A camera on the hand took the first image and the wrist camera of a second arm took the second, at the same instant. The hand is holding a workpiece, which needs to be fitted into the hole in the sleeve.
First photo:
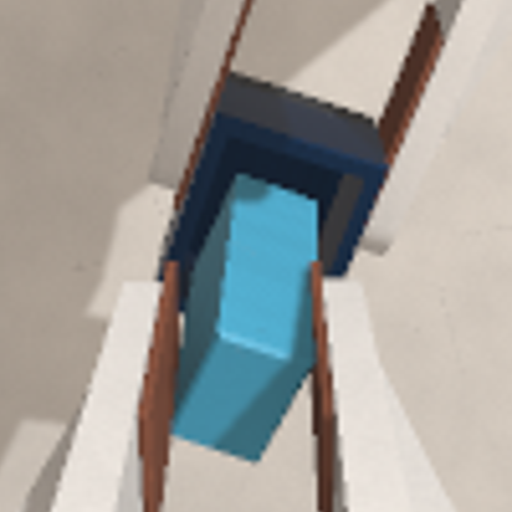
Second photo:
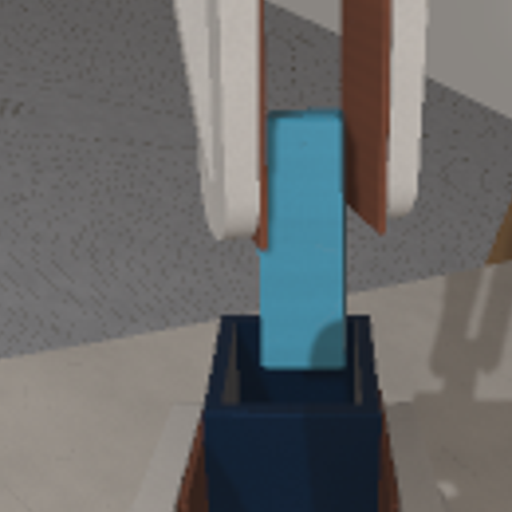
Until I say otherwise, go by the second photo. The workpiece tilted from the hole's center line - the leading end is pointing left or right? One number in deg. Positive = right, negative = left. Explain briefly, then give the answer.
Leading end at (307, 352)
30 mm back along its center line: (303, 144)
If it were straight, that would be at (306, 152)
The difference has a component of 3.3 px left
At about 7.42 px/mm, that's 3.3 / 7.42 = 0.4 mm
Its back end leans asin(0.4 / 30) = 1° that way, so its leading end points right
Answer: 1

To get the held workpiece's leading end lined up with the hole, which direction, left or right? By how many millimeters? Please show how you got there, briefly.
Leading end at (307, 352), hole at (293, 359)
Gap along the axis ≈ 1.7 mm
Pushed straight in, it lands at (307, 362)
Its miss has a component of 13.7 px right
Scale that way ≈ 6.89 px/mm
Offset = 13.7 / 6.89 = 2.0 mm
Answer: 2.0 mm left

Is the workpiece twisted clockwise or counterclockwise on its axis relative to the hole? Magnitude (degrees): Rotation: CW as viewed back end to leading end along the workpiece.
3° clockwise

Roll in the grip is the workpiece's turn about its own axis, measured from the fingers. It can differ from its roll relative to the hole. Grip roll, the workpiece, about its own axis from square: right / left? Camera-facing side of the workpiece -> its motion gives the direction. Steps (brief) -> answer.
Across its leading end, its midline runs from (273, 351) to (341, 352)
Square in the fingers, that would run from (274, 356) to (339, 348)
So it's rolled about 22° left
Answer: left

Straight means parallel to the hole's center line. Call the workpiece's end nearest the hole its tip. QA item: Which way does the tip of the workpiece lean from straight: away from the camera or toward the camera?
The tip leans 11° toward the camera.

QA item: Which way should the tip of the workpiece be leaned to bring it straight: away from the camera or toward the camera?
The tip should be leaned 11° away from the camera.
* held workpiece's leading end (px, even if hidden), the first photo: (254, 234)
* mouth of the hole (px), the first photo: (267, 239)
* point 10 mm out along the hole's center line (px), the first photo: (267, 269)
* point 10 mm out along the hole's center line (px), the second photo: (292, 298)
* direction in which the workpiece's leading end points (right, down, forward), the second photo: [0.02, 0.99, 0.16]
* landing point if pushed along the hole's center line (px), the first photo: (254, 229)
